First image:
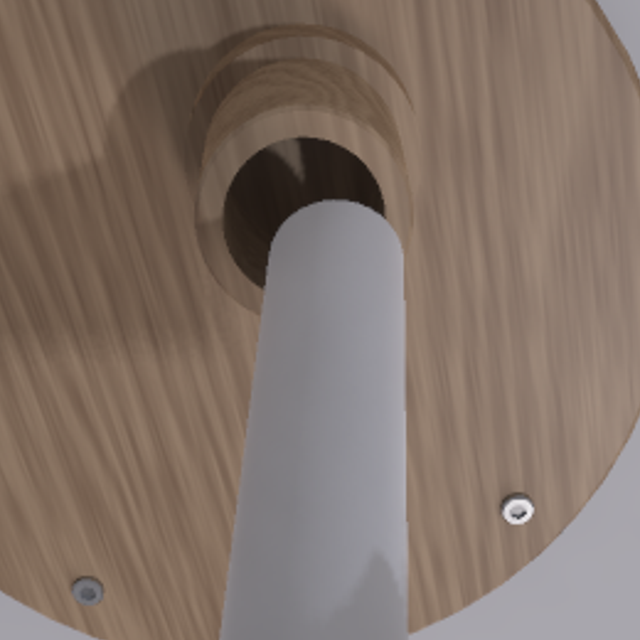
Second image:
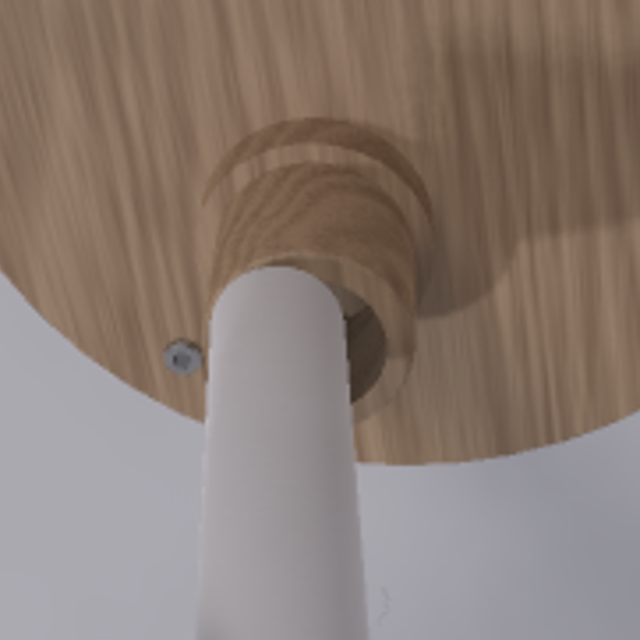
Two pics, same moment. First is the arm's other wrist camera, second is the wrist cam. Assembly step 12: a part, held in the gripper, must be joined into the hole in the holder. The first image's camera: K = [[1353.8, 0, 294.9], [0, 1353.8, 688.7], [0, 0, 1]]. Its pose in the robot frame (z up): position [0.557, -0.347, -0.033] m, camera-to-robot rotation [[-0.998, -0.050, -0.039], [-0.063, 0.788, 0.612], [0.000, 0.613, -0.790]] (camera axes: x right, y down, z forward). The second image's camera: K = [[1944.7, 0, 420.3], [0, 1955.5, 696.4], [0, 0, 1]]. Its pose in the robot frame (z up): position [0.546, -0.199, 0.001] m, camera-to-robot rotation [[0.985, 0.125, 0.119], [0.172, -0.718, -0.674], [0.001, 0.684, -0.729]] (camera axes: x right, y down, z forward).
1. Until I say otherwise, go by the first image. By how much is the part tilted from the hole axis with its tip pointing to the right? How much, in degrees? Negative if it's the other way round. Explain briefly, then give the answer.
Tip at x=336, y=264
30 mm back along its center line: x=324, y=454
If it were straight, that would be at x=345, y=407
The difference has a component of 22.2 px to the left
At about 12.88 px/mm, that's 22.2 / 12.88 = 1.7 mm
Its back end leans asin(1.7 / 30) = 3° that way, so its tip points to the right
=> 3
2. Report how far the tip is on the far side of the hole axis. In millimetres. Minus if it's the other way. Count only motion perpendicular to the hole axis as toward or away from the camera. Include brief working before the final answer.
The first image: tip at x=336, y=264, hole at x=304, y=221
The second image: tip at x=277, y=329, hole at x=308, y=347
Let g be the gap along the axis, d the offset away from the first image's camera, and s the offset to the right in the first image
s ≈ 2.9 mm
In the first image it looks 3.9 mm out along the axis: 0.32 g + 0.95 d - 0.03 s = 3.9
In the second image it looks -1.5 mm out along the axis: 0.55 g - 0.84 d + 0.04 s = -1.5
Solving: g = 2.3 mm, d = 3.4 mm
=> 3.4
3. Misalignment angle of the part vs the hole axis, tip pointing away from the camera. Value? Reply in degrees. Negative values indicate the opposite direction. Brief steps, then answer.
If it were straight, the part would be seen about 20° from end-on
It's seen about 28° from end-on
Its back end leans 28 - 20 = 8° further from the camera, so its tip points nearer to the camera
=> -8
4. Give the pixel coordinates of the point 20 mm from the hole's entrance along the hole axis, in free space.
x=305, y=304
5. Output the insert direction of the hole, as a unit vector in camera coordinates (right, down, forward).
[0.00, -0.61, 0.79]
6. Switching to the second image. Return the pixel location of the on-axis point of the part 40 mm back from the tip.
x=281, y=548
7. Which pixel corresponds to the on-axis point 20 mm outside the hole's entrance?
x=298, y=472
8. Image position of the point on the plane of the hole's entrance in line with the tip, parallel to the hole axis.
x=279, y=316
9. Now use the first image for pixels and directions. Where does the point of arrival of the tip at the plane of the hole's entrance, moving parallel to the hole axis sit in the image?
x=335, y=255
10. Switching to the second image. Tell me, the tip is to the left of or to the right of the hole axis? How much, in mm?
Left, 3.0 mm
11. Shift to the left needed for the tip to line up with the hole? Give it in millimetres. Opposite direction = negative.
-3.0
